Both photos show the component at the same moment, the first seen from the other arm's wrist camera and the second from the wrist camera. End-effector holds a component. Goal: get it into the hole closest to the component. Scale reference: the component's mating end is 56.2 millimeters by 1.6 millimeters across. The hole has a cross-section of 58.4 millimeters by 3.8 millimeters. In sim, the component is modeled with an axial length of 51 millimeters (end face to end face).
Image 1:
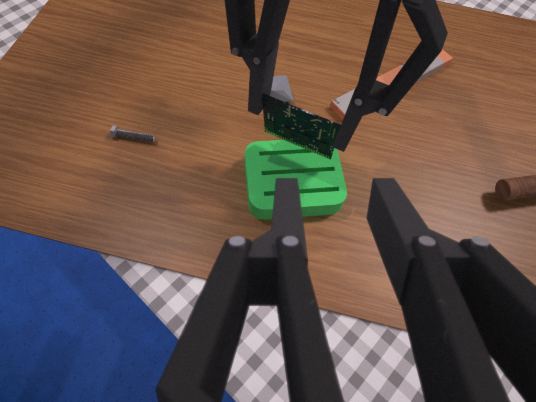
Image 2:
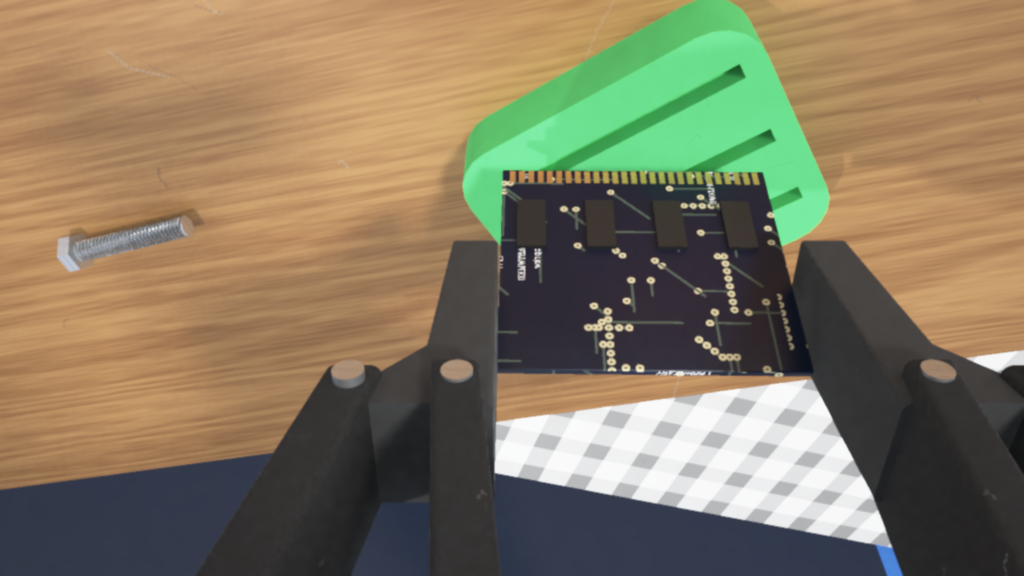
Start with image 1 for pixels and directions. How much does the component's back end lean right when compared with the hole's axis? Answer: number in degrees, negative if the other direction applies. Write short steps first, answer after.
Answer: Leading end at (297, 144)
50 mm back along its center line: (300, 110)
If it were straight, that would be at (306, 100)
The difference has a component of 4.0 px left
At about 1.51 px/mm, that's 4.0 / 1.51 = 2.6 mm
Its back end leans asin(2.6 / 50) = 3° that way, so its leading end points right
So: -3
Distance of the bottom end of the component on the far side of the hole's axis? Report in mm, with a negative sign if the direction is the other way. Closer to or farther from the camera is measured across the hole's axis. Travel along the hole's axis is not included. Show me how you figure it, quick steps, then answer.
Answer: Image 1: leading end at (297, 144), hole at (295, 151)
Image 2: leading end at (632, 173), hole at (621, 134)
Let g be the gap along the axis, d the offset away from image 1's camera, and s the offset to the right in image 1
s ≈ 0.8 mm
In image 1 it looks 5.4 mm out along the axis: 0.59 g + 0.81 d = 5.4
In image 2 it looks 8.7 mm out along the axis: 0.52 g - 0.85 d - 0.01 s = 8.7
Solving: g = 12.6 mm, d = -2.5 mm
So: -2.5
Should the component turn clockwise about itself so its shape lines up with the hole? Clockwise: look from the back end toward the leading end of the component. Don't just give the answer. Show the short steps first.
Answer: Across its leading end, its midline runs from (266, 131) to (330, 158)
Matched to the hole, that would run from (262, 148) to (332, 141)
So it's rolled about 32° clockwise
So: No
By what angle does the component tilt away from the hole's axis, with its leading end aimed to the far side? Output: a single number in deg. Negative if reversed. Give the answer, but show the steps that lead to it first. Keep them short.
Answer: Leading end at (297, 144)
50 mm back along its center line: (300, 110)
If it were straight, that would be at (306, 100)
The difference has a component of 10.1 px to the near side
At about 1.15 px/mm, that's 10.1 / 1.15 = 8.8 mm
Its back end leans asin(8.8 / 50) = 10° that way, so its leading end points to the far side
So: 10
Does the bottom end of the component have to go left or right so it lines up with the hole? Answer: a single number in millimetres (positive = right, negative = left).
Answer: -0.8
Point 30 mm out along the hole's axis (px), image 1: (300, 128)
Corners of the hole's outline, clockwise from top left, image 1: (259, 151), (330, 147), (330, 151), (259, 155)
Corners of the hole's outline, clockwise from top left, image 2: (508, 184), (739, 63), (746, 77), (516, 196)
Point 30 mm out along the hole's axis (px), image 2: (635, 211)
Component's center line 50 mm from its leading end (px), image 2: (654, 368)
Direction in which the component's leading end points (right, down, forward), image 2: [0.01, -0.79, 0.62]
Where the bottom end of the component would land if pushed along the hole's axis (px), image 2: (626, 142)
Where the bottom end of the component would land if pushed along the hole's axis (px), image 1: (295, 154)
